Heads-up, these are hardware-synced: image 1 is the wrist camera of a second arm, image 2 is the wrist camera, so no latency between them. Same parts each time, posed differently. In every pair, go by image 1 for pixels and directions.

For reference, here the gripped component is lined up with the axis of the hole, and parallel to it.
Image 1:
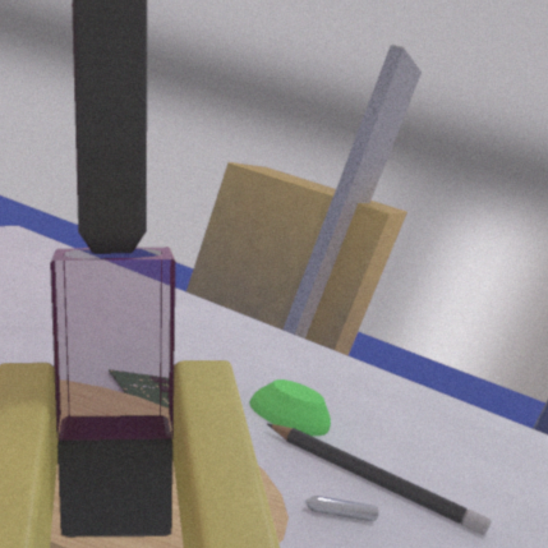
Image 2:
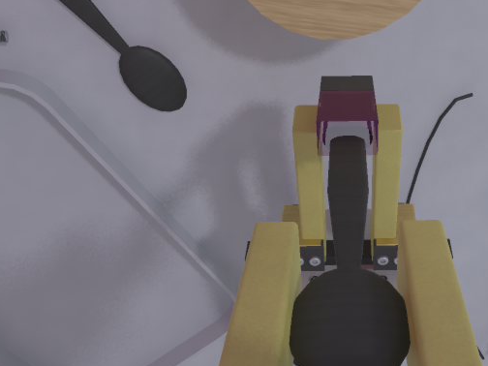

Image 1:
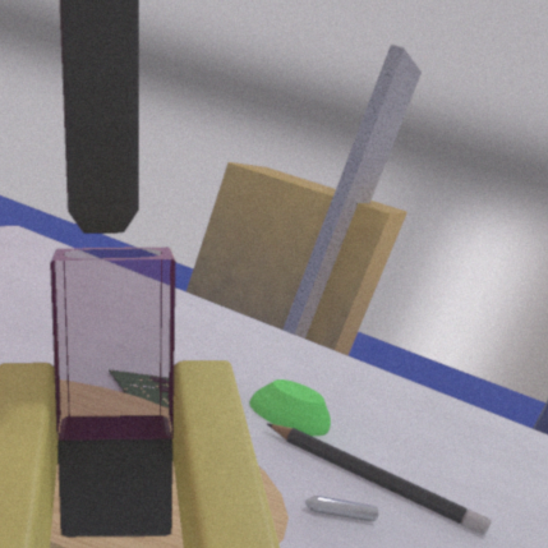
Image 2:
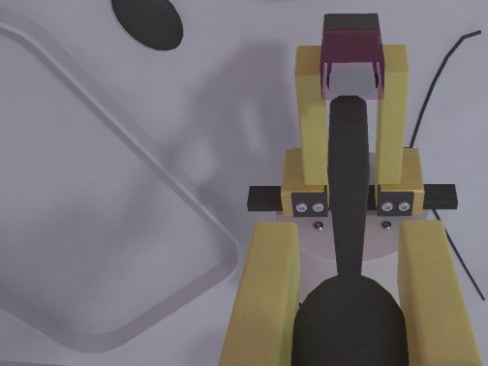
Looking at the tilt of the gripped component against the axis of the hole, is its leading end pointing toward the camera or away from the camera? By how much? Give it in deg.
Away, 6°
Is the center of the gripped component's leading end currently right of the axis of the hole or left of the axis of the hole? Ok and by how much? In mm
Left, 1.6 mm
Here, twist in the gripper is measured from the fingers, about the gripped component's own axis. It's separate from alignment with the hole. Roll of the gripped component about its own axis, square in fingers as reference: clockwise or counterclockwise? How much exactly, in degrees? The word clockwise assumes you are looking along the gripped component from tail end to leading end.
0°
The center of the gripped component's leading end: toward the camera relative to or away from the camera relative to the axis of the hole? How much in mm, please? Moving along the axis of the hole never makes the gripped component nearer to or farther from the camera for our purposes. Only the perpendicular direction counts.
Toward, 4.1 mm
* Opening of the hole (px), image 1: (112, 253)
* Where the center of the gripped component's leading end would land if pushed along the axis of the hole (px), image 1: (104, 257)

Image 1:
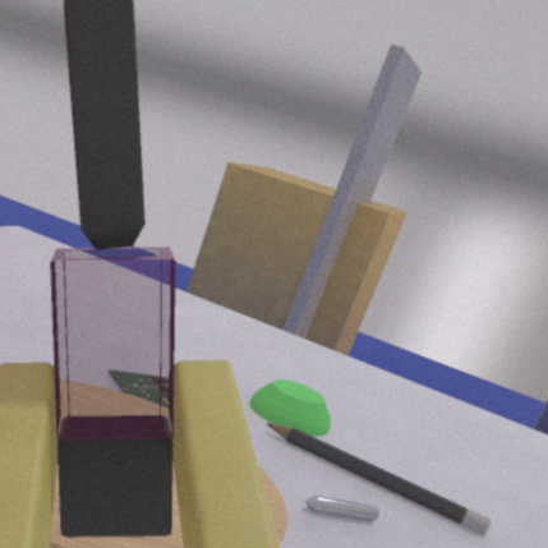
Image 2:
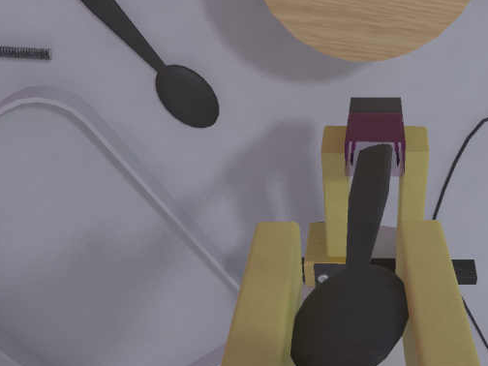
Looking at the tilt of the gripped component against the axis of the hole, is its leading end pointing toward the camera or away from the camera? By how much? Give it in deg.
Toward, 1°
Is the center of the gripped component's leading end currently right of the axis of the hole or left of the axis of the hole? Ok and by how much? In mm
Right, 0.4 mm
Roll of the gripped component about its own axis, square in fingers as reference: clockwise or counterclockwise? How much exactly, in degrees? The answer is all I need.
Counterclockwise, 16°
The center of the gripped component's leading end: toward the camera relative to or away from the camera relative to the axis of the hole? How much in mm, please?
Away, 5.1 mm
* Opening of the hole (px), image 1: (112, 253)
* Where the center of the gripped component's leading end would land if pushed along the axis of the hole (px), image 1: (114, 249)

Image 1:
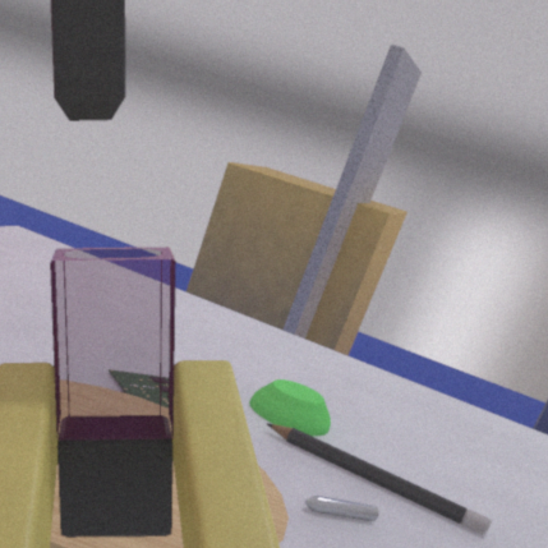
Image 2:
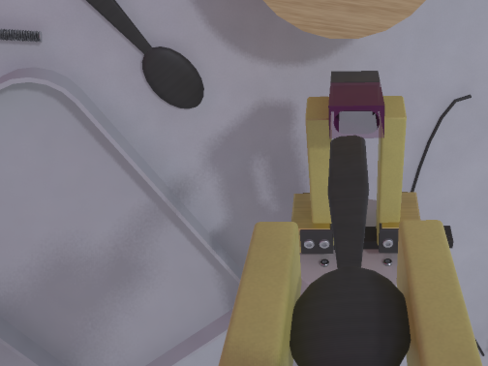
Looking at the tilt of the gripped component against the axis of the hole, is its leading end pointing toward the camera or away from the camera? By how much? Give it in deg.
Away, 2°
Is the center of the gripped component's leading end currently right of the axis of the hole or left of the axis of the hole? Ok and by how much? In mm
Left, 3.8 mm
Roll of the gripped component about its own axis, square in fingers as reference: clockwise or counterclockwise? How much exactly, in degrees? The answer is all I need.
Counterclockwise, 4°
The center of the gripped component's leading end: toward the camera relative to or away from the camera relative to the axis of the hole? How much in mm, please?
Away, 2.0 mm
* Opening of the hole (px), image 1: (112, 253)
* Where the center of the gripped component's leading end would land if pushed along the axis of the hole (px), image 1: (93, 252)

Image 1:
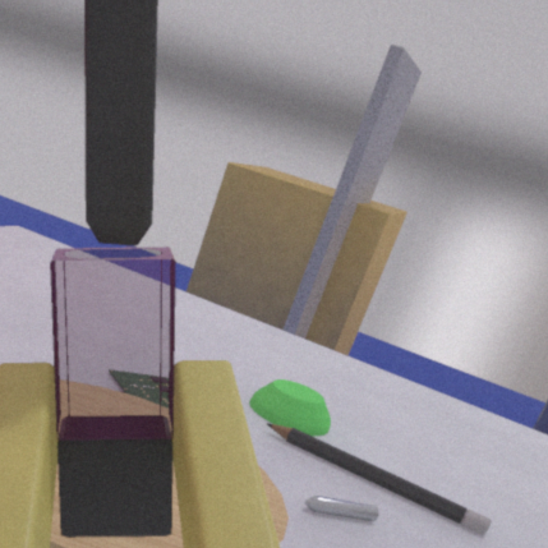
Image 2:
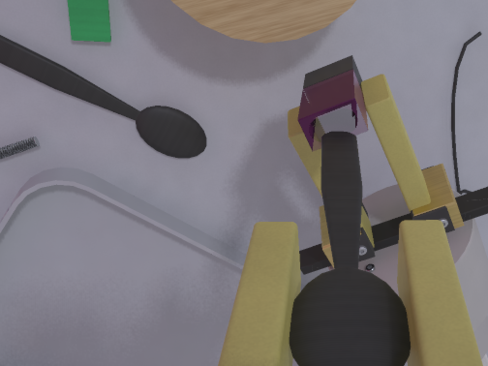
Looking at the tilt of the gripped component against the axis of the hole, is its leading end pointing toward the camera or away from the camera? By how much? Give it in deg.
Away, 1°
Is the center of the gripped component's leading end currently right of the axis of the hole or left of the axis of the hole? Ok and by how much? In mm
Right, 1.1 mm
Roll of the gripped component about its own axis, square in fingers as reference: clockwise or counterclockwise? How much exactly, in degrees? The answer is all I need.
Clockwise, 2°
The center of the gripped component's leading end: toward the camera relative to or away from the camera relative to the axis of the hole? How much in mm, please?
Toward, 3.2 mm
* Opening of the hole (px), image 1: (112, 253)
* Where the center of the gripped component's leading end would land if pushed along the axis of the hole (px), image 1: (118, 256)
